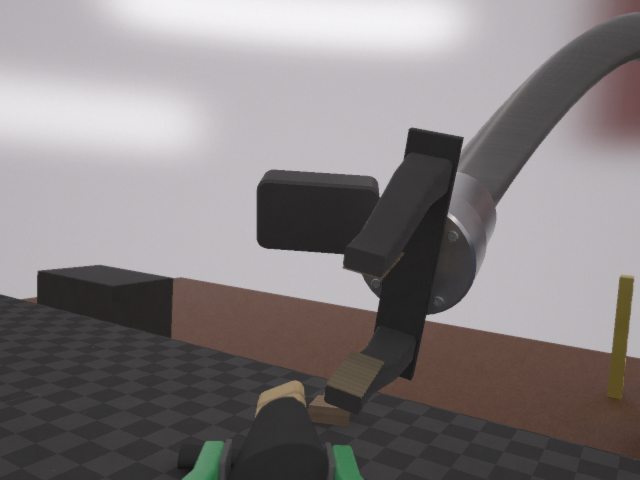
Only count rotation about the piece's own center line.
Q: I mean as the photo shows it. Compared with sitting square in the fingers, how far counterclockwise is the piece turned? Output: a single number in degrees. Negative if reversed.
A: +24
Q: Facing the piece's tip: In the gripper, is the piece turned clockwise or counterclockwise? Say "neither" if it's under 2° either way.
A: clockwise
